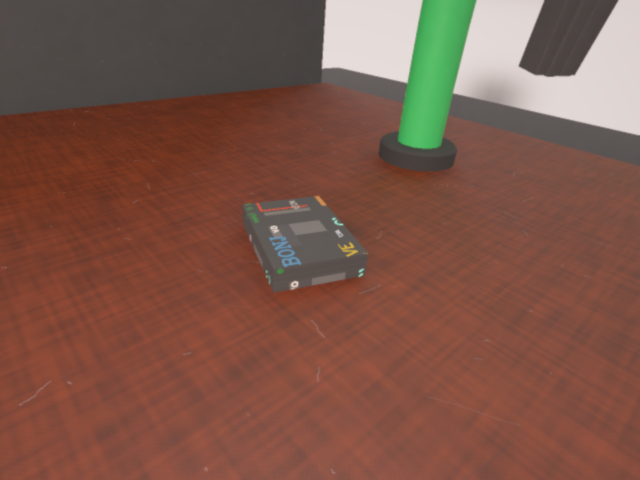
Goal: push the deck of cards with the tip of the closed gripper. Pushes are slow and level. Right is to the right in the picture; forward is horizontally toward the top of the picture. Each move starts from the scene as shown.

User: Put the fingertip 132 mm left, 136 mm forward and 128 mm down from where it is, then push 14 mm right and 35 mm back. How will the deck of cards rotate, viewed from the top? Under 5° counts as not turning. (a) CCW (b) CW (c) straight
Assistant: a

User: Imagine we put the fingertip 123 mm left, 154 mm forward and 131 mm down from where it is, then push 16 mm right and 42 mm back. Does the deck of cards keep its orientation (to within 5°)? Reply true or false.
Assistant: true

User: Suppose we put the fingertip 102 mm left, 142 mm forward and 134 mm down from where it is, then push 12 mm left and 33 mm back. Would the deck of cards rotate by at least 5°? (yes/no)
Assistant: yes

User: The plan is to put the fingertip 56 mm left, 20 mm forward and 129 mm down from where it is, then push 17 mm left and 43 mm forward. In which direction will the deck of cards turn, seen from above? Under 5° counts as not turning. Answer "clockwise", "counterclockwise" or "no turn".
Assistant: counterclockwise

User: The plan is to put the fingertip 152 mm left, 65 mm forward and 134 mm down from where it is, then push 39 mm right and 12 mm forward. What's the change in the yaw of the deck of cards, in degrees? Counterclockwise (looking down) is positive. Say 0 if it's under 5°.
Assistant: 0

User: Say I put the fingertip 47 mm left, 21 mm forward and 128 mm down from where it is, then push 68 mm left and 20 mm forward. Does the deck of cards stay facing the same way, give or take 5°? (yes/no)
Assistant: no

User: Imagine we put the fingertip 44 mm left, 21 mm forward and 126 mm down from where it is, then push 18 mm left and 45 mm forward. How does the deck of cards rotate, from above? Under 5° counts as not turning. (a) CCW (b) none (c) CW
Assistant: a

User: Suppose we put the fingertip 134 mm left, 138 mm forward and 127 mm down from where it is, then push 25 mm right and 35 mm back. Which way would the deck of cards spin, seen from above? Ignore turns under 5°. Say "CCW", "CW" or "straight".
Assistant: straight

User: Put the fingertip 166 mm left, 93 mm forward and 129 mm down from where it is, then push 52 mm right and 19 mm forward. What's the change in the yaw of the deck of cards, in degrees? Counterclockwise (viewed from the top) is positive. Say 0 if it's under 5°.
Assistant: -30

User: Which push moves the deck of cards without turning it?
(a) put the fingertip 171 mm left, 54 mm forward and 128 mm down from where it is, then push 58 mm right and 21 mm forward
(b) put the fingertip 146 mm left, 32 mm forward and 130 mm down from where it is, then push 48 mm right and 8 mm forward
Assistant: (a)
